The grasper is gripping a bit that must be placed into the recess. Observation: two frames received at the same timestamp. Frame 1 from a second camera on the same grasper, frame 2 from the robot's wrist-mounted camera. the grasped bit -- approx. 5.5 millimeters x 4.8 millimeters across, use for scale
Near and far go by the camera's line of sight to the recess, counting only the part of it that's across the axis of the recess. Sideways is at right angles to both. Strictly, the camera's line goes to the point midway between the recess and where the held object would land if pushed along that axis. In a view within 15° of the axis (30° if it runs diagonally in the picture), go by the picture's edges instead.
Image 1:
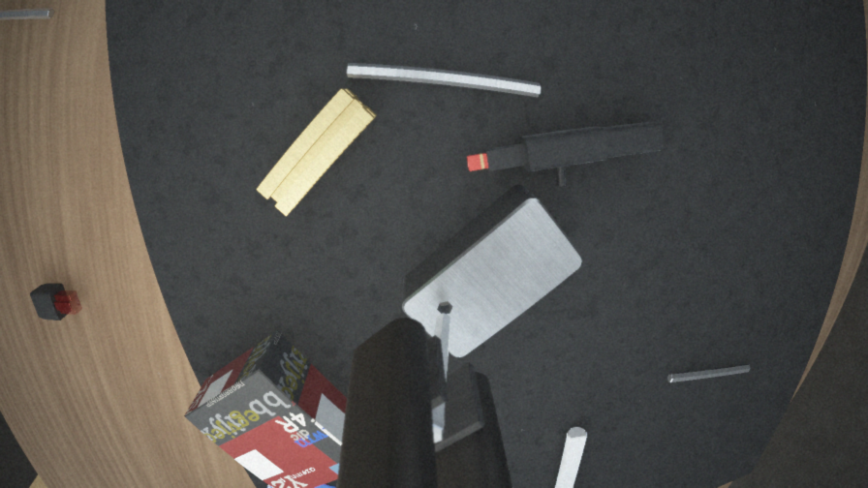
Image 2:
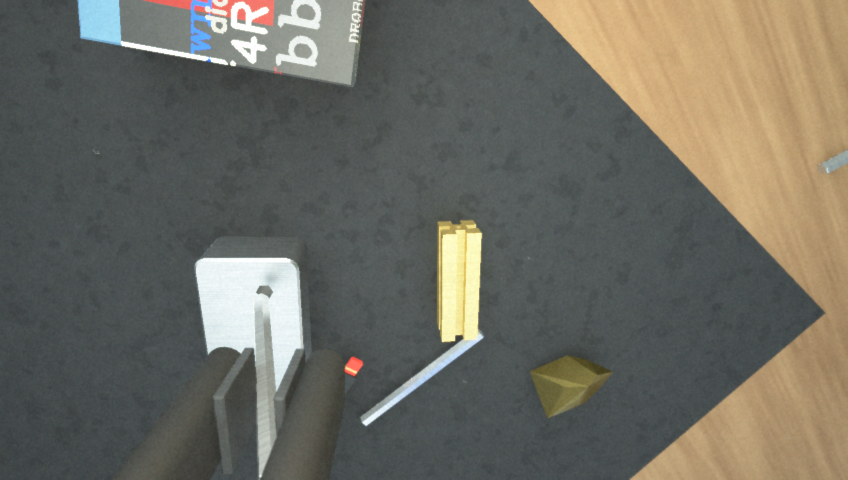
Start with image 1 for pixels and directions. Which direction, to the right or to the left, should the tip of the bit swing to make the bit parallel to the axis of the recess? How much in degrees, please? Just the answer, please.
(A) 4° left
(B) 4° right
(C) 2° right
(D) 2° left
A
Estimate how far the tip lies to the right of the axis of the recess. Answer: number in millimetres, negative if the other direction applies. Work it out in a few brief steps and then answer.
Tip at [443, 319], recess at [444, 308]
Gap along the axis ≈ 7.5 mm
Pushed straight in, it lands at [442, 309]
Its miss has a component of 2.9 px to the left
Scale that way ≈ 2.64 px/mm
Offset = 2.9 / 2.64 = 1.1 mm
Final answer: -1.1
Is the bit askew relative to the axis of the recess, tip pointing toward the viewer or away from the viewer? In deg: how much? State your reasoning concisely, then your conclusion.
If it were straight, the bit would be seen about 32° from end-on
It's seen about 19° from end-on
Its back end leans 32 - 19 = 13° toward the viewer, so its tip points away from the viewer
Final answer: 13° away
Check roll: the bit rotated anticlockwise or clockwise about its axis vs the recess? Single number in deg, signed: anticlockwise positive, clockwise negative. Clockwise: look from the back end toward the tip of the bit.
19
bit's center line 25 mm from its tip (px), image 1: [440, 346]
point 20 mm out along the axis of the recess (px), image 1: [449, 337]
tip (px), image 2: [260, 299]
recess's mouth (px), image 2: [264, 292]
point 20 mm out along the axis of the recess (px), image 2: [251, 321]
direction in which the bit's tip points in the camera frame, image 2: [-0.34, -0.43, 0.84]
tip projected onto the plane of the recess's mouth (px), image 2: [265, 289]
